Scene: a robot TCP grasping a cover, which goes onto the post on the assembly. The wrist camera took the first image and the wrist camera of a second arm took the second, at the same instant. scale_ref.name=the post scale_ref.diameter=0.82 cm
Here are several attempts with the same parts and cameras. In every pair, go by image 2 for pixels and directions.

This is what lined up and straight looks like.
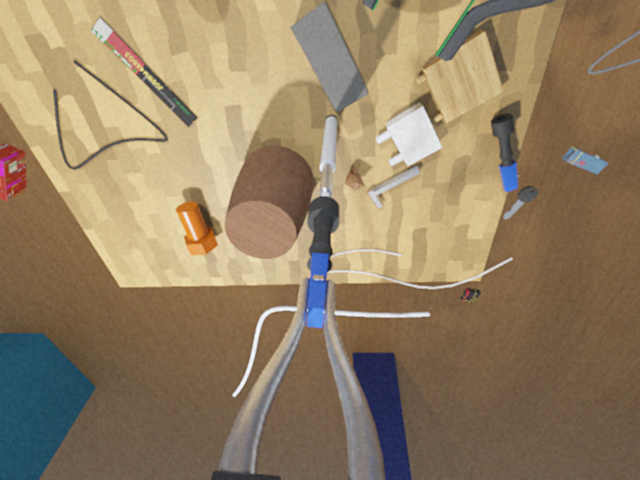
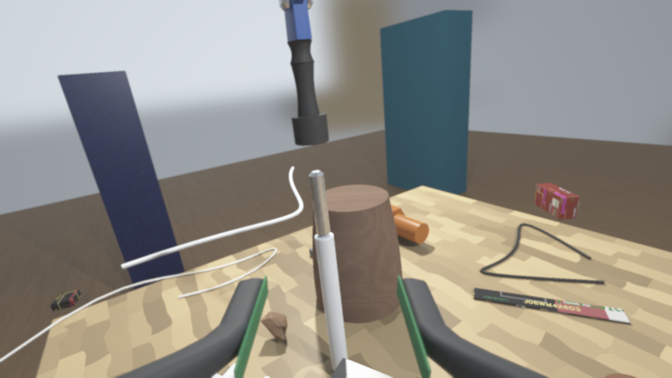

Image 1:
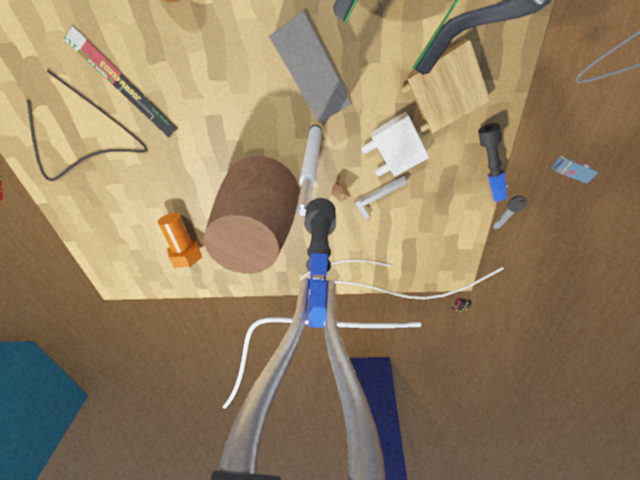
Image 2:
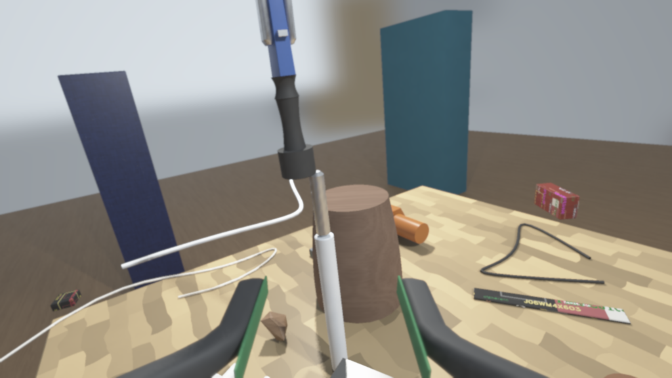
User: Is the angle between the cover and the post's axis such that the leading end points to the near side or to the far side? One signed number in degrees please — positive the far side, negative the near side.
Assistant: 1
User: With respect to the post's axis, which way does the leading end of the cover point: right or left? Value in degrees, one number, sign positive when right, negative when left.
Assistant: 1
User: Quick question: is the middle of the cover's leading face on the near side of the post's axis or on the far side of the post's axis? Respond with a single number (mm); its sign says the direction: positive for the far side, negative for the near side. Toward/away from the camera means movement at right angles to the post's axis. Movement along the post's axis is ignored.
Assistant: -6.0
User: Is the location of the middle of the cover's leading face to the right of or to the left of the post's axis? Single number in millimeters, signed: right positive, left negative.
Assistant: -9.1
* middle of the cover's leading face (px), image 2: x=299, y=174

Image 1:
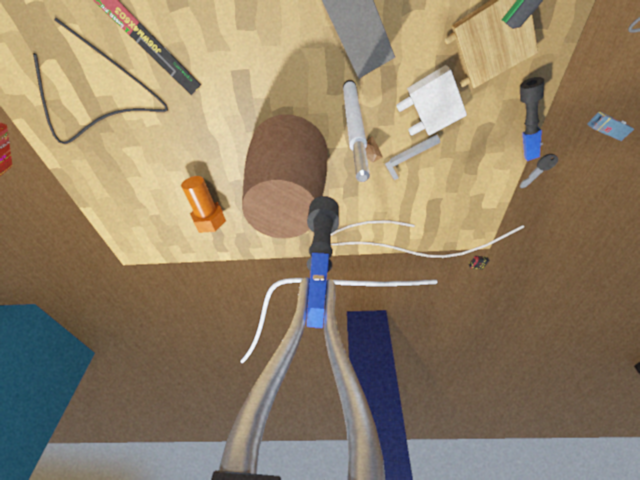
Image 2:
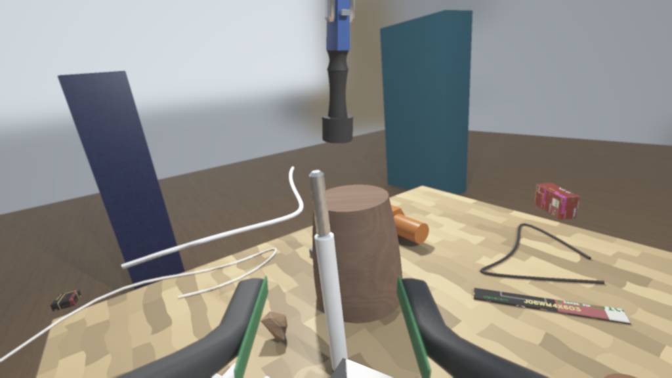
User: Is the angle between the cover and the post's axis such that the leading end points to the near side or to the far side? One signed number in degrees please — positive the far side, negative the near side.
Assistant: 5
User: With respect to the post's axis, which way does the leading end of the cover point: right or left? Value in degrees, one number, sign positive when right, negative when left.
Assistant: -6
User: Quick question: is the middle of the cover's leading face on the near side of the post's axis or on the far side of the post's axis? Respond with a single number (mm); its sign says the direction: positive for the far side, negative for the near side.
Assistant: 22.3
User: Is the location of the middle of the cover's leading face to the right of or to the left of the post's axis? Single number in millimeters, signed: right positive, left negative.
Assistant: 14.3
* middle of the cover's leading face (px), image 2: x=337, y=139
